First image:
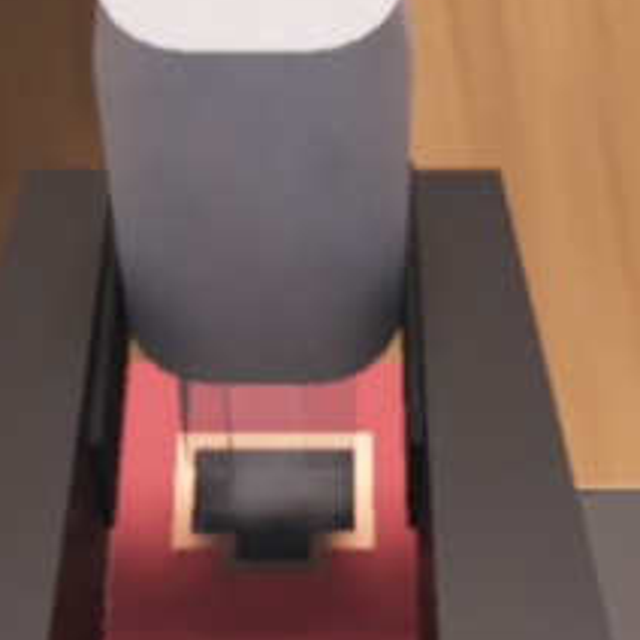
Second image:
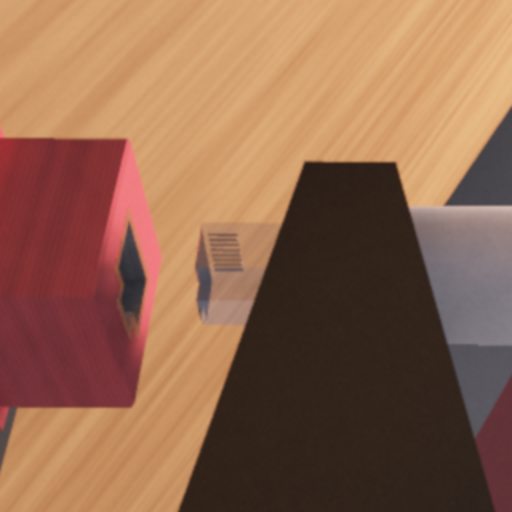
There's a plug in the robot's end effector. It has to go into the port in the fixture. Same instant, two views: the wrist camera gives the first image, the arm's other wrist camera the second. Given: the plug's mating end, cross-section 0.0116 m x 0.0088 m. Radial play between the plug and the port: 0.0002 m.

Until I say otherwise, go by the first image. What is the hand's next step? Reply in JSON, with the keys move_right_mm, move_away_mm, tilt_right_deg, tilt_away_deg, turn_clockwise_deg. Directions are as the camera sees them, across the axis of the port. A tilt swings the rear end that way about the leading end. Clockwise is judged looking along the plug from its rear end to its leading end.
{"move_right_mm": 0.0, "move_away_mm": 0.0, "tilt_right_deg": 0, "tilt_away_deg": 0, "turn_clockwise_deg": 0}
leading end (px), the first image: [271, 427]
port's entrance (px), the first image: [273, 489]
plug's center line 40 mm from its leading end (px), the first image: [253, 36]
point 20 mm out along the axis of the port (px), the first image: [264, 334]
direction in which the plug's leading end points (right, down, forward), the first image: [0.00, 0.67, 0.74]
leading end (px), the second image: [203, 274]
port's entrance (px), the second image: [132, 274]
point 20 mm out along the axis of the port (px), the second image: [300, 274]
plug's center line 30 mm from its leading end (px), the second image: [454, 275]
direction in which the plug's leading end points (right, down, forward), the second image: [-1.00, -0.01, -0.01]
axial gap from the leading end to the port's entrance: 8 mm
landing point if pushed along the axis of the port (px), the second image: [133, 274]
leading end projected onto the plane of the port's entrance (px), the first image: [274, 489]
